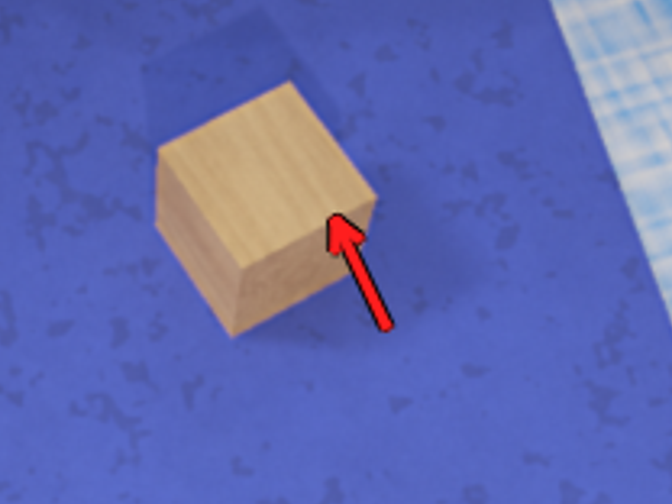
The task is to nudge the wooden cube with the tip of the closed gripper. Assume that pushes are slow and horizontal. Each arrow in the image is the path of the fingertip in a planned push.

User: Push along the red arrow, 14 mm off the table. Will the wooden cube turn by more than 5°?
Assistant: Yes.
